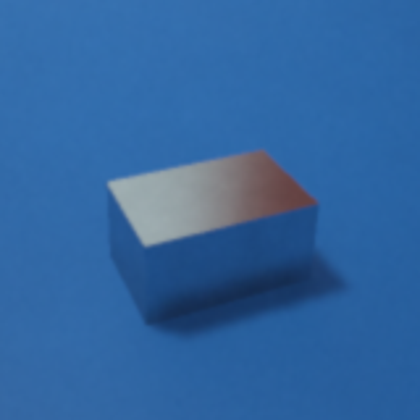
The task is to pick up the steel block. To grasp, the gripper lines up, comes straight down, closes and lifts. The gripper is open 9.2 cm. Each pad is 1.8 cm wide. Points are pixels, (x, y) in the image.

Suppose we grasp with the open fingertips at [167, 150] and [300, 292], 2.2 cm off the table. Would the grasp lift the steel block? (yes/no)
yes
